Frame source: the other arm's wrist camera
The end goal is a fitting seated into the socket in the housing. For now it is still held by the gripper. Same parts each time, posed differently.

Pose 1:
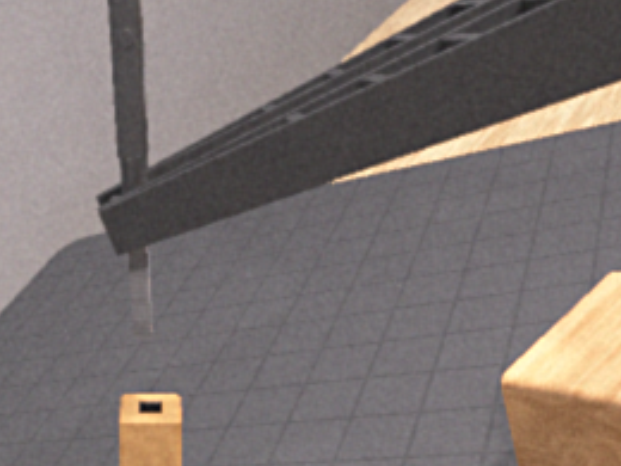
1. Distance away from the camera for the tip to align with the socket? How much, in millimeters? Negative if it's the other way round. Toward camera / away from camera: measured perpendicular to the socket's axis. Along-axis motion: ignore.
+2
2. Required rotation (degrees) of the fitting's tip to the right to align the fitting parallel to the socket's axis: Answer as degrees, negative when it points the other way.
-3

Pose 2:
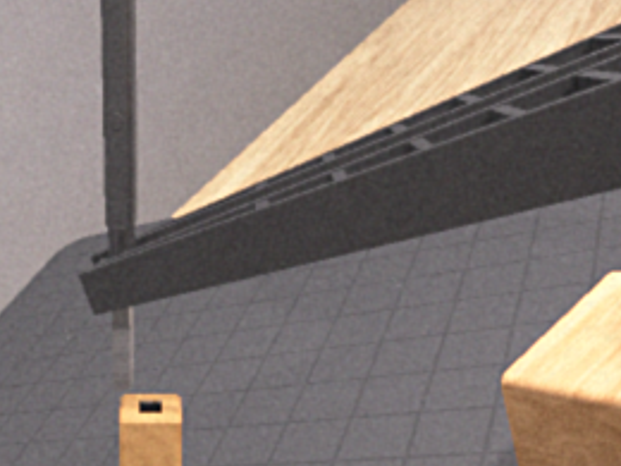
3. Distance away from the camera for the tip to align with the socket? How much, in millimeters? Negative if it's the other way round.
-5
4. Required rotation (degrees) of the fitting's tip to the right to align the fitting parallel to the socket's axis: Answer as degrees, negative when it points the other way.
0

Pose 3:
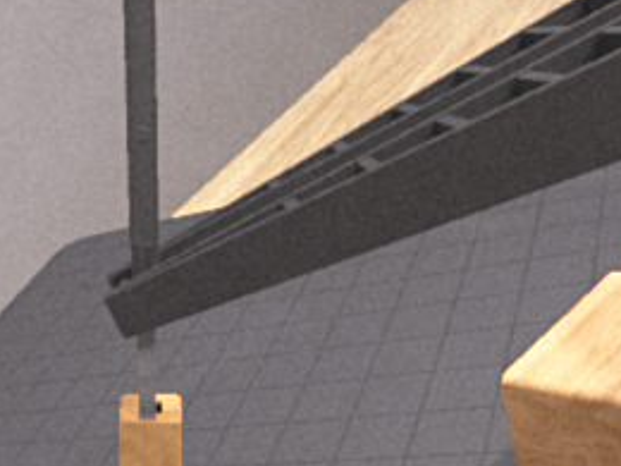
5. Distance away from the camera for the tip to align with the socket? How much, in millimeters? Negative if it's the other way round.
+4
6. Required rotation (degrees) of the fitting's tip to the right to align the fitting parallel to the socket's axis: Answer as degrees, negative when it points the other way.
-1

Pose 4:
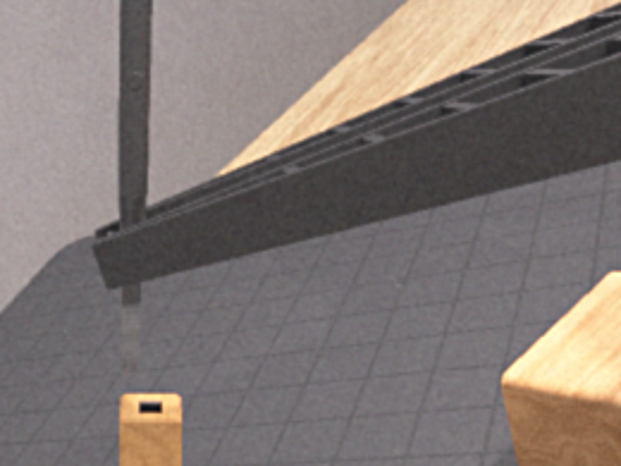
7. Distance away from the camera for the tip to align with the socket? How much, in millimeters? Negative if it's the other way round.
+3
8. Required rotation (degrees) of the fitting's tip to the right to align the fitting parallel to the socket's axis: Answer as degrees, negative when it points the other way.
+1

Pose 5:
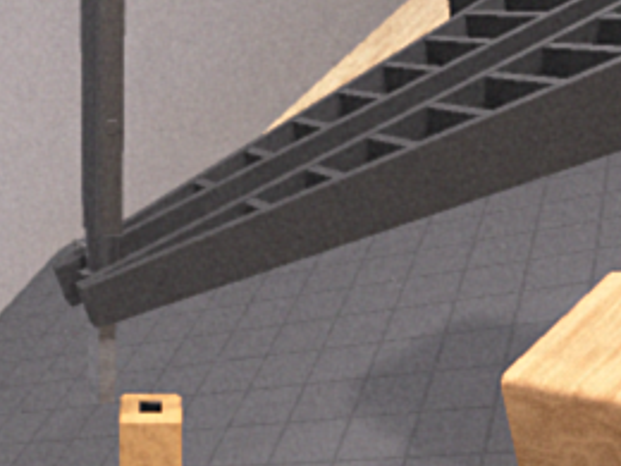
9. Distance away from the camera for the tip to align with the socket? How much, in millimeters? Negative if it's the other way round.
-1
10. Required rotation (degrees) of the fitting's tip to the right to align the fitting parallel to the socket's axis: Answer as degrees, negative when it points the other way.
+1

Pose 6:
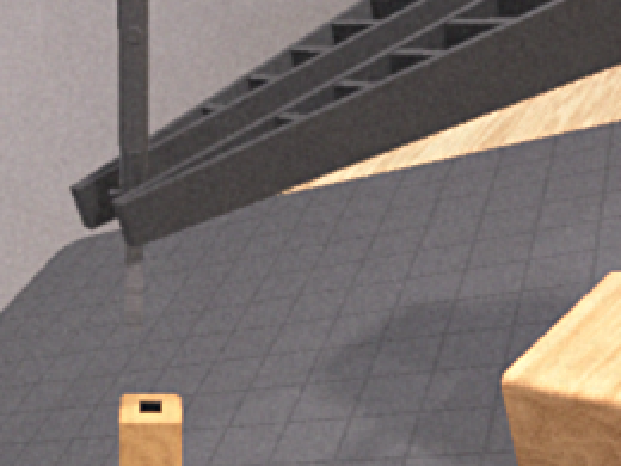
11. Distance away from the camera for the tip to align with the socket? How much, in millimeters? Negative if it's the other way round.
-1
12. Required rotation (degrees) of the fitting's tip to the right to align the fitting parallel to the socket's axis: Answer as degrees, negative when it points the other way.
0

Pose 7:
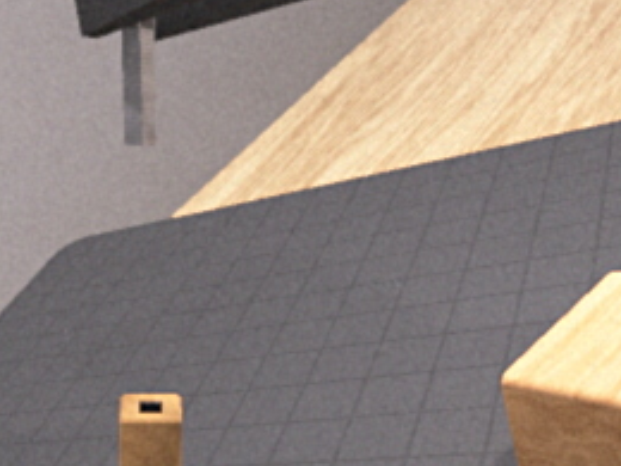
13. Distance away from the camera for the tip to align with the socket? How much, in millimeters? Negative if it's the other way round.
+2
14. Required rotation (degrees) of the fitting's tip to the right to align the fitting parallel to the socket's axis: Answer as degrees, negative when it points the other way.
-1

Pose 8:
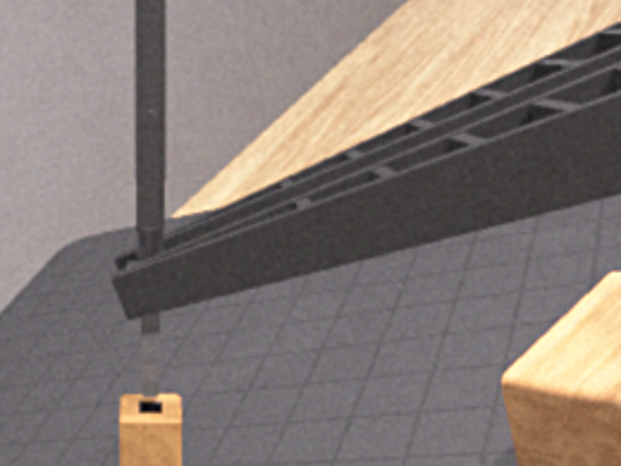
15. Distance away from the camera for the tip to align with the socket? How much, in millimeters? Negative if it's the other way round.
0
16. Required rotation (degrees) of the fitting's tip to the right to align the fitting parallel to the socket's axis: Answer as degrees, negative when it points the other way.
0
